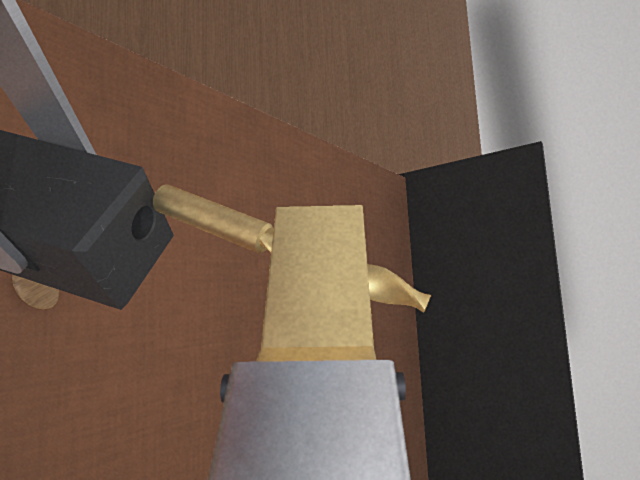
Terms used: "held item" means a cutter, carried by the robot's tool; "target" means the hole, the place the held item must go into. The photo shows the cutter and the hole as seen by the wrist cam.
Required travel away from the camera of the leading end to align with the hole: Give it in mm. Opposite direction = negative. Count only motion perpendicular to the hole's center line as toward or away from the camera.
-2.9
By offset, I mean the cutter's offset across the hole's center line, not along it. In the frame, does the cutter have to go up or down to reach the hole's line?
It has to go down in the frame.
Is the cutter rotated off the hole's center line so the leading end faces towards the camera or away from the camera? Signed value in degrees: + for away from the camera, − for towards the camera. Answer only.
8
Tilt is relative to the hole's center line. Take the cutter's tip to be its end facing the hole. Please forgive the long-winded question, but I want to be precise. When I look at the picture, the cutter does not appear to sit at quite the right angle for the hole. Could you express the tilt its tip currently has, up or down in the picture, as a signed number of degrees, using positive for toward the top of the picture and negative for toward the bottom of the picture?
+6°
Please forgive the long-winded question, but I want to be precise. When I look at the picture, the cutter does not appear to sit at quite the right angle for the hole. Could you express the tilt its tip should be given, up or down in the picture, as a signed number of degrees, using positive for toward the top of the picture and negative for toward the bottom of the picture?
-6°
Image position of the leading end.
[161, 197]
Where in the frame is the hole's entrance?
[144, 223]
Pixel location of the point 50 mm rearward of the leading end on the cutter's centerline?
[296, 251]
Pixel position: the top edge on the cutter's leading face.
[166, 186]
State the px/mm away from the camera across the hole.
1.9
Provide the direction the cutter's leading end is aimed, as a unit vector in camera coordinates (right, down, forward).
[-0.89, -0.34, 0.29]
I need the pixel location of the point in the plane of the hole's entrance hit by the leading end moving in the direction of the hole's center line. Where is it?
[157, 196]
